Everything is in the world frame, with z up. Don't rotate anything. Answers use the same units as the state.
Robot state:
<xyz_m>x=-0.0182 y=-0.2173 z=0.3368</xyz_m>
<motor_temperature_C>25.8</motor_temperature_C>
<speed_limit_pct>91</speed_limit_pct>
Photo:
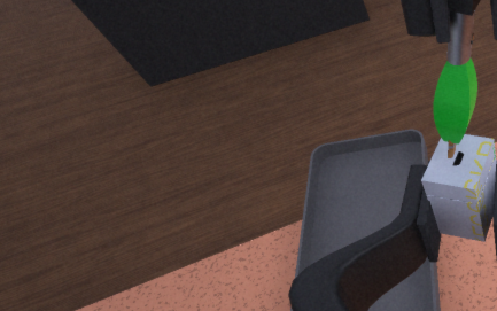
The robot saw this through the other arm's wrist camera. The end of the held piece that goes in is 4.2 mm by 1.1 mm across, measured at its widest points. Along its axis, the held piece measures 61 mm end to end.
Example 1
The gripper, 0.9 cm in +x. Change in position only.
x=0.0090 y=0.0000 z=0.0000
